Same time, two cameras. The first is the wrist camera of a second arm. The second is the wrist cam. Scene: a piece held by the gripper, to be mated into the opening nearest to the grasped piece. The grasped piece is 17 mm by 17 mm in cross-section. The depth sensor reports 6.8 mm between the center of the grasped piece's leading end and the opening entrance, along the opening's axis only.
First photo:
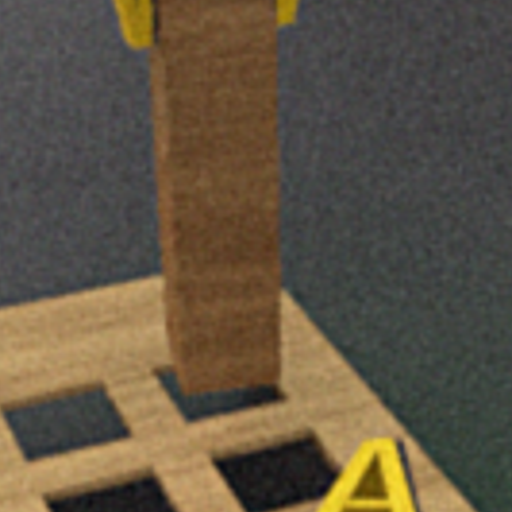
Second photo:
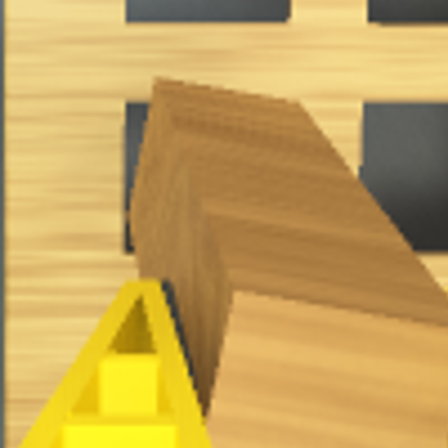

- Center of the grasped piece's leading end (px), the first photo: [223, 362]
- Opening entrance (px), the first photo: [218, 383]
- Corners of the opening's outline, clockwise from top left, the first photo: [149, 368], [248, 346], [290, 399], [186, 424]
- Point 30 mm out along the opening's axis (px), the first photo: [213, 232]
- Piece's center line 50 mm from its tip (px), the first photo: [212, 88]
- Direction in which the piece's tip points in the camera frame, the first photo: [0.02, 0.84, 0.55]
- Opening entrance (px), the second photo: [203, 179]
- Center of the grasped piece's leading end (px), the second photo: [212, 159]
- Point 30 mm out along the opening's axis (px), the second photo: [226, 242]
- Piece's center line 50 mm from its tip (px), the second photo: [263, 276]
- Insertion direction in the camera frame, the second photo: [0.03, -0.24, 0.97]
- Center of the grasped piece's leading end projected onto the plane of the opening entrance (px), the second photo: [208, 148]
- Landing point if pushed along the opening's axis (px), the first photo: [224, 395]

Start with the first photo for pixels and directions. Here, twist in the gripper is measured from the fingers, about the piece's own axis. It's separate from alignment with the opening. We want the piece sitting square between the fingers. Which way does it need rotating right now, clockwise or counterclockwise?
It needs rotating counterclockwise, by 10°.

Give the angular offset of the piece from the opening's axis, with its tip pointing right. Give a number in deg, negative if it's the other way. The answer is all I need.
0

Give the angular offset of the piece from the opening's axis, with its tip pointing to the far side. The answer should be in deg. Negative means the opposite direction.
0

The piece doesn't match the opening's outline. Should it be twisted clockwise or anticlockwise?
anticlockwise

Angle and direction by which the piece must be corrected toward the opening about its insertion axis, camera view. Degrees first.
10° counterclockwise

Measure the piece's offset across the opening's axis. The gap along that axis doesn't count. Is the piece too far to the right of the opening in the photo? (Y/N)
Y

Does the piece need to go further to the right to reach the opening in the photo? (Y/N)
N

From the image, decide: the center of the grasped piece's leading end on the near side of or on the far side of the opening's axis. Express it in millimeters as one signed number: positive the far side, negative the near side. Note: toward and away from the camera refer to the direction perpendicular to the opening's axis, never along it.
-3.7

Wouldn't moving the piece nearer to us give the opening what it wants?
No
